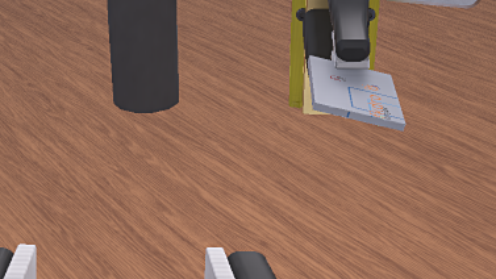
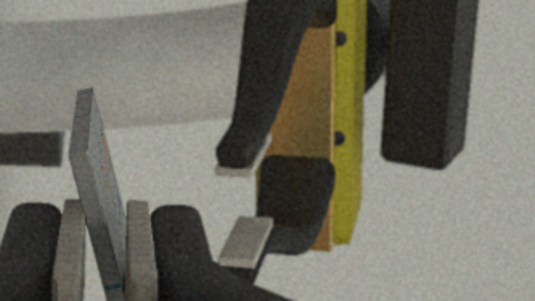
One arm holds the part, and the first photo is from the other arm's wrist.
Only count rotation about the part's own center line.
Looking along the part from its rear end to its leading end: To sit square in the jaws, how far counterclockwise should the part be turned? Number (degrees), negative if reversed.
-15

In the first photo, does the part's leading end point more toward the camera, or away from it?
toward

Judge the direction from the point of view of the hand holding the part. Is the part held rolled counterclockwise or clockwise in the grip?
counterclockwise

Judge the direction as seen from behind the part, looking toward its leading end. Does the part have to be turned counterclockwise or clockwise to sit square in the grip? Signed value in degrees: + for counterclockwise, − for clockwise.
-15

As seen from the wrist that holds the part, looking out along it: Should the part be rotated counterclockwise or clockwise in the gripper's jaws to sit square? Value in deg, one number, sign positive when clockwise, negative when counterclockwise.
15
